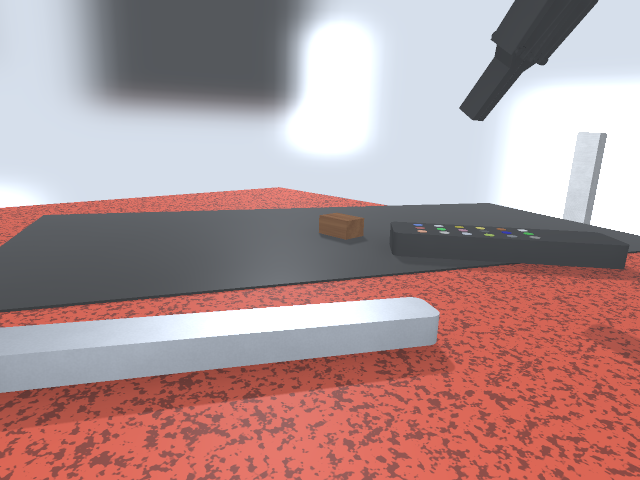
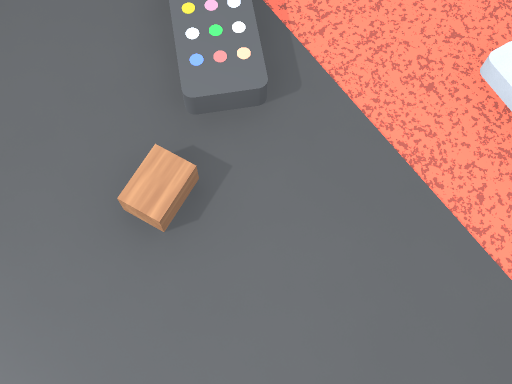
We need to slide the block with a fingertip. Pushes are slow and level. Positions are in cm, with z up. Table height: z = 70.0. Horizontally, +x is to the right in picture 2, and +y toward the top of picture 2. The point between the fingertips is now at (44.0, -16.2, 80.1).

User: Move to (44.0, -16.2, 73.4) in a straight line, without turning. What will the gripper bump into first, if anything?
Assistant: Nothing
